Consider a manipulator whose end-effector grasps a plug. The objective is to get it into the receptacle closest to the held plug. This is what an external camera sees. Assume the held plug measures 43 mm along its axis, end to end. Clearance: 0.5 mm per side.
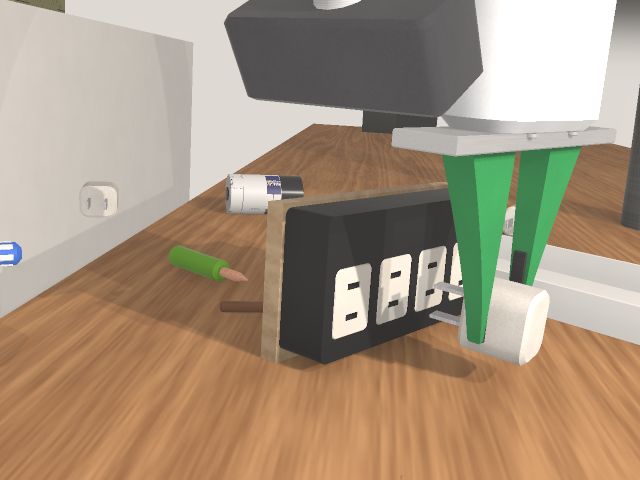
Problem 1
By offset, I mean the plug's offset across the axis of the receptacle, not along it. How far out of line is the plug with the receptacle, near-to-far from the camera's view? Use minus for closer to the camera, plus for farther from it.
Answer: +1 mm
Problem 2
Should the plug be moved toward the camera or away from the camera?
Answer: toward the camera
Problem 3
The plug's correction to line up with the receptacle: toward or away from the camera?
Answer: Toward
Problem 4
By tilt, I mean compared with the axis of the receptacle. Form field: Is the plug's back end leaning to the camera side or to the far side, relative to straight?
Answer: The back end leans 9° to the far side.
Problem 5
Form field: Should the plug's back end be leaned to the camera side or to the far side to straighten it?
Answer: The back end should be leaned 9° to the camera side.
